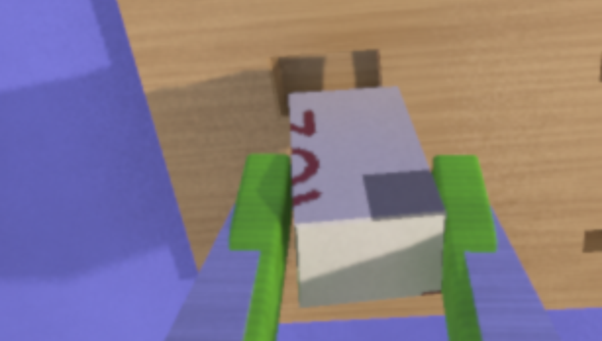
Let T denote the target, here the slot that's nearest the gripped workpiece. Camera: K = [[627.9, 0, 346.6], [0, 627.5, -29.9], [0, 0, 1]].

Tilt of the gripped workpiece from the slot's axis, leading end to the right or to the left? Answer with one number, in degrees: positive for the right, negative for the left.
-6
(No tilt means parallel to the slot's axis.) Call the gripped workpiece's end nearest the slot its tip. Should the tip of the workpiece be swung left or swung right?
It should be swung right.
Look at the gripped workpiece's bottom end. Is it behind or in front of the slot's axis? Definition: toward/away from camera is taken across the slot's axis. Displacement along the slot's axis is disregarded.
In front
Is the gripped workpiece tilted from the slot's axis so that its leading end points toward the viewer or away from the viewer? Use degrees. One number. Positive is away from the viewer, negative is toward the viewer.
9
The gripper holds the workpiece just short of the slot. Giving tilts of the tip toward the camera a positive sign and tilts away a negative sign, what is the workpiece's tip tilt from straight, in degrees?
-9°
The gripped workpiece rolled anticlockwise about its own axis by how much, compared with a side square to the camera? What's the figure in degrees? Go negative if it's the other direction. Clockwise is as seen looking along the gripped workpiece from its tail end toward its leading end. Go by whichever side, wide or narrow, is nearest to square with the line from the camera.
-8
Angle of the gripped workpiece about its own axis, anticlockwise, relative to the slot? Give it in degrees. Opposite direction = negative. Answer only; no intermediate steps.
-5
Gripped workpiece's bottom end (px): (344, 121)
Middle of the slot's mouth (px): (327, 86)
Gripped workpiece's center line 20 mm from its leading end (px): (359, 199)
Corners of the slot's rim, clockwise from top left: (270, 59), (376, 51), (381, 112), (280, 119)
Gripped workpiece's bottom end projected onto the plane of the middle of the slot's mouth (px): (345, 78)
